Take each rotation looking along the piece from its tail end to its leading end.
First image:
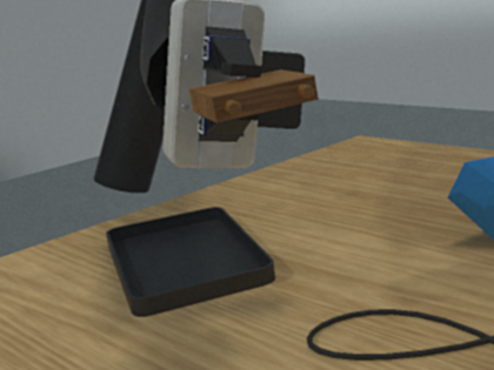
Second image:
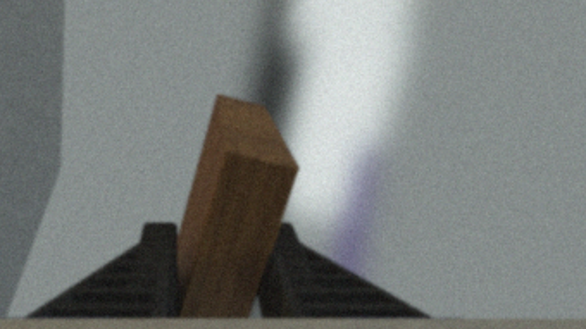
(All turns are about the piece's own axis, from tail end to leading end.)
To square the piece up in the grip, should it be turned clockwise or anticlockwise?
Anticlockwise
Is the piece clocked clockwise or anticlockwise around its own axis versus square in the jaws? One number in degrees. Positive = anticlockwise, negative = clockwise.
-15
